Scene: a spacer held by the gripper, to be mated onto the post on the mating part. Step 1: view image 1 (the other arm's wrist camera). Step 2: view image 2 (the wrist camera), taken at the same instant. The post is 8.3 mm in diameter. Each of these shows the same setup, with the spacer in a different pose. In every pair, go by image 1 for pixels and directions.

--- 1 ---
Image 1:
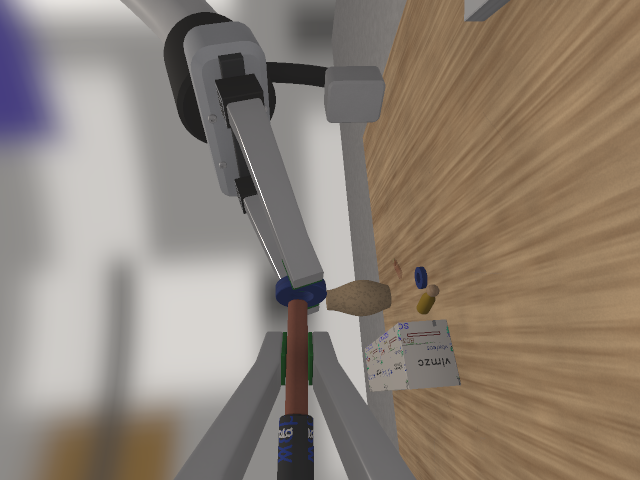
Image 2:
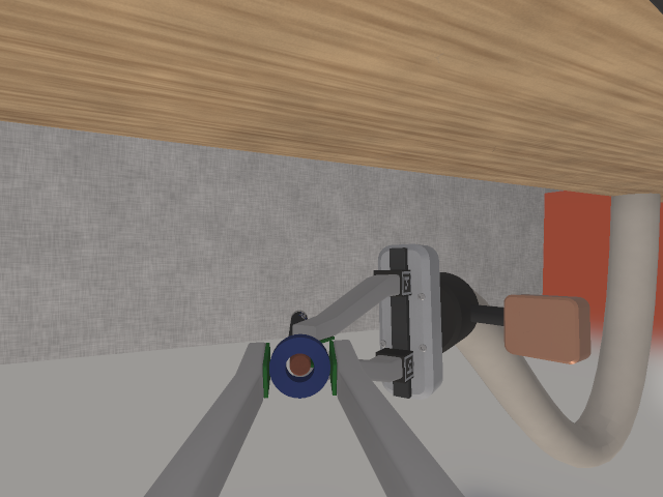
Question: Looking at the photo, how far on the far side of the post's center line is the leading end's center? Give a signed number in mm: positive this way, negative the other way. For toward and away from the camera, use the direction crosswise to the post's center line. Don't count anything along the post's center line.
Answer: -0.1
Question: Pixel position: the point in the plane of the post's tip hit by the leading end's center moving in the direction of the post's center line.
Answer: [301, 302]

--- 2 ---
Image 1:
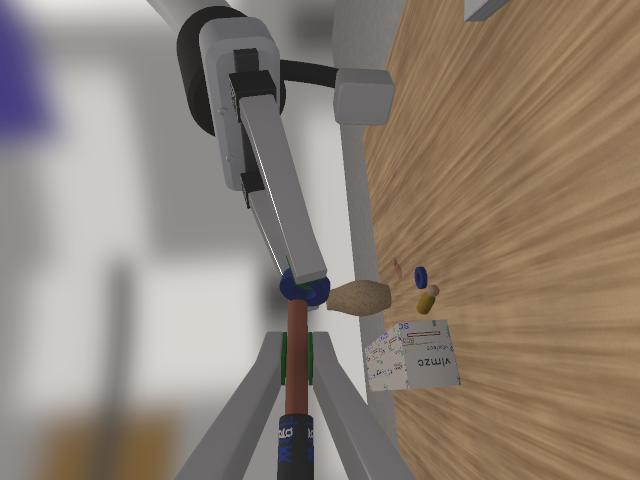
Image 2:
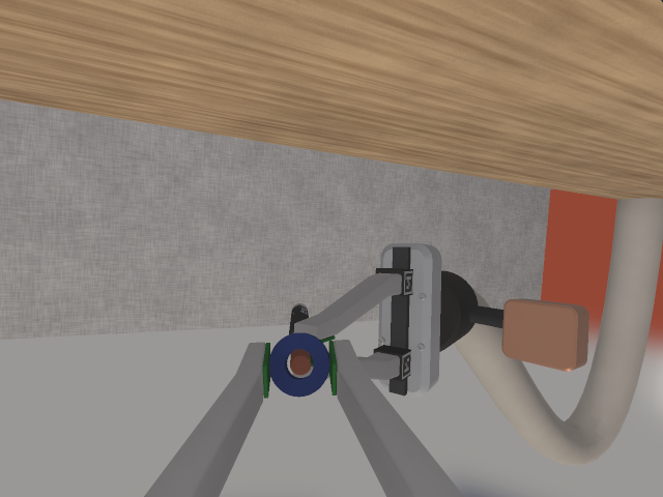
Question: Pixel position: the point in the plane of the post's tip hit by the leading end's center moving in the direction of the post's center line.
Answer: [303, 302]

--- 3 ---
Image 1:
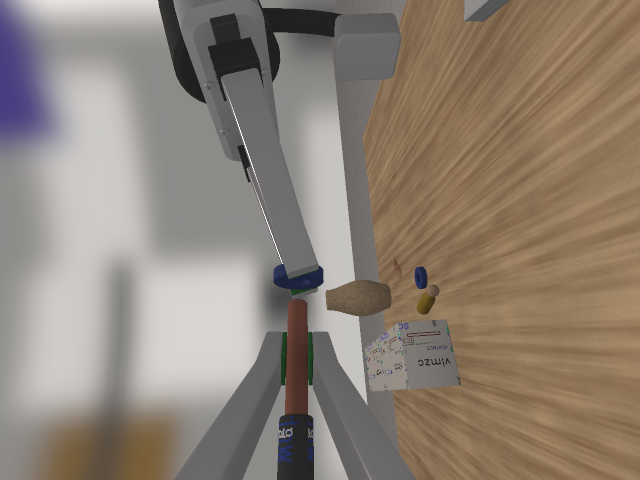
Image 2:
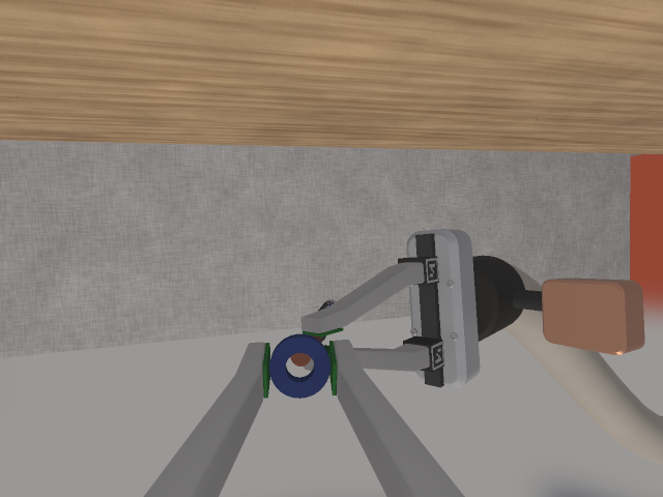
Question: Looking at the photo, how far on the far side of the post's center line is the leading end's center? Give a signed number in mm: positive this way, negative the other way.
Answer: -1.5
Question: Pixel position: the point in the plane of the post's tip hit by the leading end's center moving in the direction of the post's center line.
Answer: [298, 301]
